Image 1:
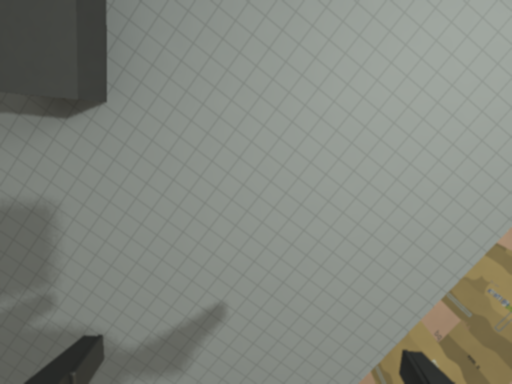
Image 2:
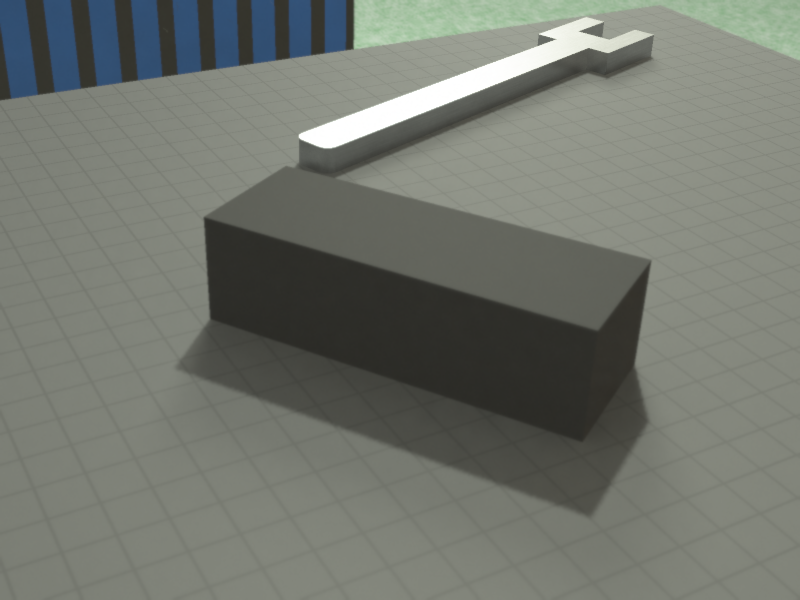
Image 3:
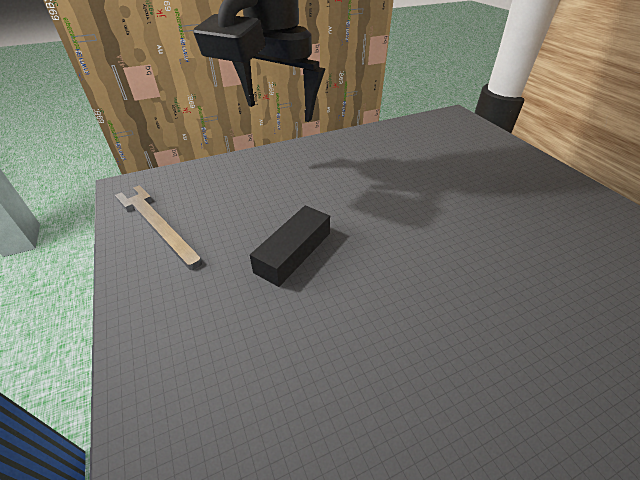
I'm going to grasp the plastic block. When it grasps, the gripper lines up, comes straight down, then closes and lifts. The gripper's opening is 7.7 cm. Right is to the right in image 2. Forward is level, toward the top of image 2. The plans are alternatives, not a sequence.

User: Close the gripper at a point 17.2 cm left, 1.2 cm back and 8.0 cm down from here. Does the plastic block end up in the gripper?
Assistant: Yes.

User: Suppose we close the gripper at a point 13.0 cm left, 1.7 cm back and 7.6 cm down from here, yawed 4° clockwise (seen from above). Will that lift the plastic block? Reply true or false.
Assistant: true

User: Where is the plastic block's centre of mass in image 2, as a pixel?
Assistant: (420, 290)

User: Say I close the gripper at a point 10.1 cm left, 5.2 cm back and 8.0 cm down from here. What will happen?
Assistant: It's held firmly, and lifts cleanly.

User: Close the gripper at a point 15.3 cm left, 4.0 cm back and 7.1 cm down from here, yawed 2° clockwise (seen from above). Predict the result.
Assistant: It's held firmly, and lifts cleanly.

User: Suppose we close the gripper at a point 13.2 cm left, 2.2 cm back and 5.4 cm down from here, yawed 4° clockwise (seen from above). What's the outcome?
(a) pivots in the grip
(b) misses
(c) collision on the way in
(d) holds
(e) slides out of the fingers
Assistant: b

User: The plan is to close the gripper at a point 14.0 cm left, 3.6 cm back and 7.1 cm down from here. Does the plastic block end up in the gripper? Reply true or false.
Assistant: true

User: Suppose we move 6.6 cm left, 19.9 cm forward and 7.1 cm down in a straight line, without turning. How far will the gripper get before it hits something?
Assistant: All the way

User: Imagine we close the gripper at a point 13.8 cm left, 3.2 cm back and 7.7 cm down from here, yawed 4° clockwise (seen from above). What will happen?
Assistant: It's held firmly, and lifts cleanly.

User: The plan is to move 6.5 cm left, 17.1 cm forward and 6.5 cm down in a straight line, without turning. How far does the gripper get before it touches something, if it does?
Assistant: All the way
